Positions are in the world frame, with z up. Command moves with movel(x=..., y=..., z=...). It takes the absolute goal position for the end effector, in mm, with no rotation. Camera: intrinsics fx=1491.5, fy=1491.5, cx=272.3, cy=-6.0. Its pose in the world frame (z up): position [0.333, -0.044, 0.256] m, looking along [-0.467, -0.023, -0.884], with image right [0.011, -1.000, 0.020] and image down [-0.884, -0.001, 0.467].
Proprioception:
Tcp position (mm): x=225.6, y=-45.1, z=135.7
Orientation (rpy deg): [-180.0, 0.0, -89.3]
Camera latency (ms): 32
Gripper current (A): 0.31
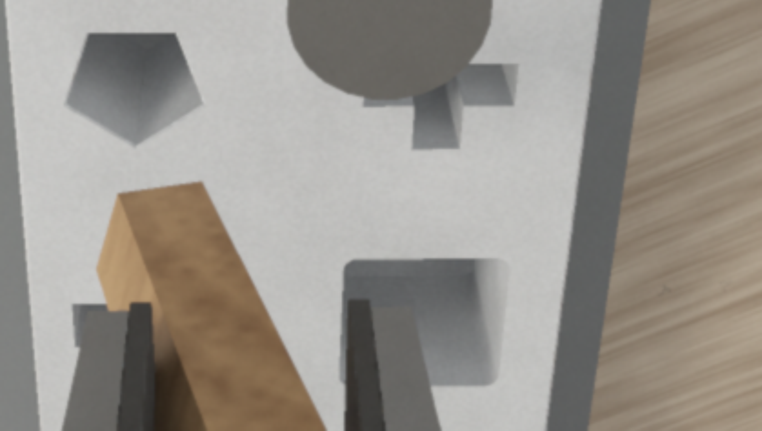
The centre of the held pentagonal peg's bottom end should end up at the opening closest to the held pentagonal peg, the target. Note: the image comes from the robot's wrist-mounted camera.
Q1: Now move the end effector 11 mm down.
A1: movel(x=225.6, y=-45.1, z=124.7)

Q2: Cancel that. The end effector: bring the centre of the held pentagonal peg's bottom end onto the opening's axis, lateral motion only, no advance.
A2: movel(x=226.6, y=-39.6, z=135.7)
